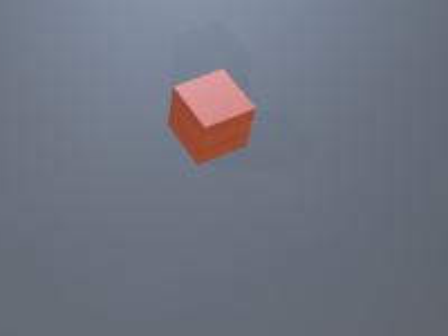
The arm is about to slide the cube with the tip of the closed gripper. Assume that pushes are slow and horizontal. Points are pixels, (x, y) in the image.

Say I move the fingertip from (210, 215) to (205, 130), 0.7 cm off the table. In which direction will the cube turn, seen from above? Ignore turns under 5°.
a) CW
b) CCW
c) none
a
